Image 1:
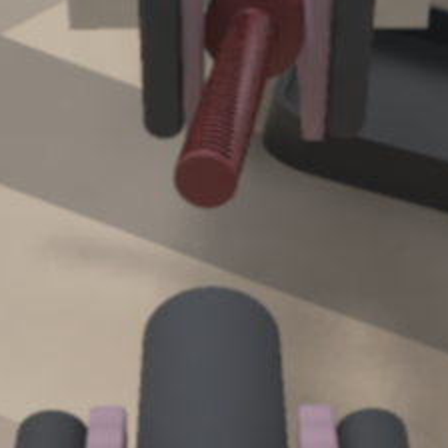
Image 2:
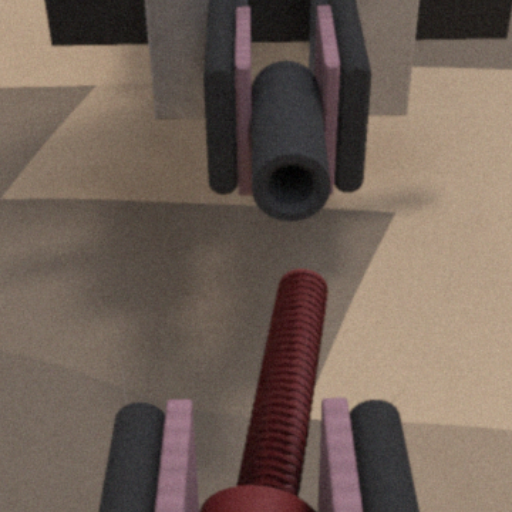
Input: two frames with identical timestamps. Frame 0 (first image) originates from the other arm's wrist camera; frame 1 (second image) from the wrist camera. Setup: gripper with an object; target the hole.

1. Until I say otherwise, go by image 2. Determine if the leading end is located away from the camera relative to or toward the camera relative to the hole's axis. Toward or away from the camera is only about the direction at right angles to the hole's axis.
Toward
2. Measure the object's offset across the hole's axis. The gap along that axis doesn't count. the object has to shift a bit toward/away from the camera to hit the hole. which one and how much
away, 1 mm
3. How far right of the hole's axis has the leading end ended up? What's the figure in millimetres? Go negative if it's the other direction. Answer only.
1
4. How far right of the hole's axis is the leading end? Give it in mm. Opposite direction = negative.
1
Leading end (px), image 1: [204, 181]
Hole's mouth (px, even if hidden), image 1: [211, 343]
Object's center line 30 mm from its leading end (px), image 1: [247, 47]
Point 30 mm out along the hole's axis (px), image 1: [210, 156]
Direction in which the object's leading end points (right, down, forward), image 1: [-0.15, 0.58, -0.80]
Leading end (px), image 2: [303, 287]
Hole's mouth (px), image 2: [291, 188]
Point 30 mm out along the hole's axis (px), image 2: [301, 337]
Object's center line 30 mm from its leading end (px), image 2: [267, 491]
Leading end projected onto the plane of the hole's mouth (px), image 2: [295, 180]
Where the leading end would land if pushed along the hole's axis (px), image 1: [204, 329]
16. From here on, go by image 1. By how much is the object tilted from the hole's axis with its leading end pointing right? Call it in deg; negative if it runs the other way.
-9
